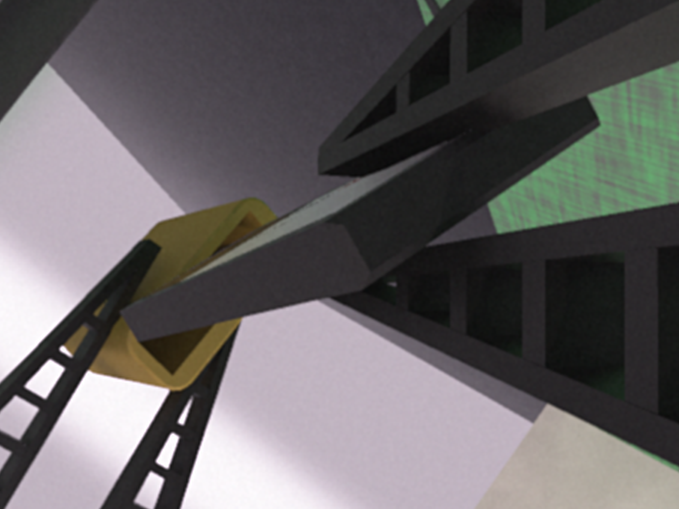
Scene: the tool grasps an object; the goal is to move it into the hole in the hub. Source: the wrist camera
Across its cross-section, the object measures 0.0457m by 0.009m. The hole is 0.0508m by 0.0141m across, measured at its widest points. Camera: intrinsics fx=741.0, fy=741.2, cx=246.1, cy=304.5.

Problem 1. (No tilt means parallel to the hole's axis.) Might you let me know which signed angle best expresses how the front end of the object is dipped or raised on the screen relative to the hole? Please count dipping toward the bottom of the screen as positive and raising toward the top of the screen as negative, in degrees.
+6°

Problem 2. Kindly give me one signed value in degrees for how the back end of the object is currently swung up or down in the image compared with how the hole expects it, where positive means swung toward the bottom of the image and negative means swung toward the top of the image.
-6°

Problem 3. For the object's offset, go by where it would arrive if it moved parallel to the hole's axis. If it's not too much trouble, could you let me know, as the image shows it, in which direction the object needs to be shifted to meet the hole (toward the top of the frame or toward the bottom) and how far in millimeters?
Toward the bottom of the frame, 2.3 mm

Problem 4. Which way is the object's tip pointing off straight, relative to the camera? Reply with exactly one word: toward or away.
away

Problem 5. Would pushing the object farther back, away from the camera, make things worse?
No

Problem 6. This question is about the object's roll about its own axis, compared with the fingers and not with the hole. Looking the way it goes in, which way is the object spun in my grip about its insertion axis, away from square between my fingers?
Counterclockwise

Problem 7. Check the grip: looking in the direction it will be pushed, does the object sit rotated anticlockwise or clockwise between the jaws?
It sits rotated anticlockwise between the jaws.

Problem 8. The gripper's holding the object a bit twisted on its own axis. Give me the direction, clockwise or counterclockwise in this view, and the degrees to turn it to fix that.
Clockwise, 31°

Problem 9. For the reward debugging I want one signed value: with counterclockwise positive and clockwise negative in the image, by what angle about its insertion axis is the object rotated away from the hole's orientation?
-17°
